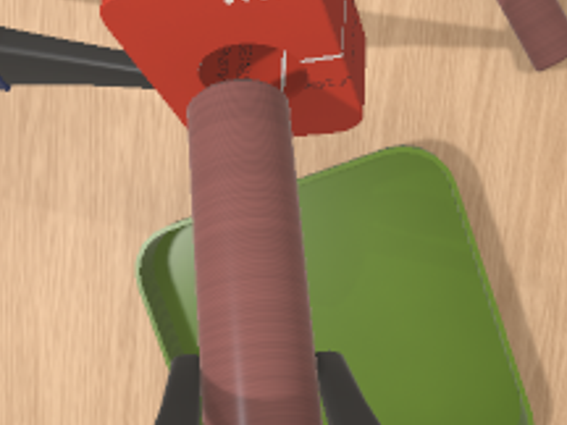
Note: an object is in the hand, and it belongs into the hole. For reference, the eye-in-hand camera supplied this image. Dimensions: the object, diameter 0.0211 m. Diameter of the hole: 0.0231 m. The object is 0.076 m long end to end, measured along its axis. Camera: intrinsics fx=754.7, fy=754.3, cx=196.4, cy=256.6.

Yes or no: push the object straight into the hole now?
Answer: No. Tilt the object's tail end 9 degrees left, pivoting on its tip. Move the object 2.7 mm right. Then slide it straight in.
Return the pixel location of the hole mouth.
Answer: (252, 76)
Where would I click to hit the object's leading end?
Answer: (237, 103)
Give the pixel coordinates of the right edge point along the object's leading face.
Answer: (281, 101)
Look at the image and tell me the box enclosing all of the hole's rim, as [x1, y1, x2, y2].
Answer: [198, 43, 307, 105]
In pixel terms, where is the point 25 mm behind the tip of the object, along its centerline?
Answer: (245, 214)
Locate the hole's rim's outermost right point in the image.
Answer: (307, 81)
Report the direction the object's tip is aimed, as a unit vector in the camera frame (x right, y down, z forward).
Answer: [-0.05, -0.94, 0.34]
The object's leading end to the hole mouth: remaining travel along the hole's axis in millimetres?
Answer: 6.7 mm
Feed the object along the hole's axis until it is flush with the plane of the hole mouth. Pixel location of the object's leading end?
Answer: (240, 75)
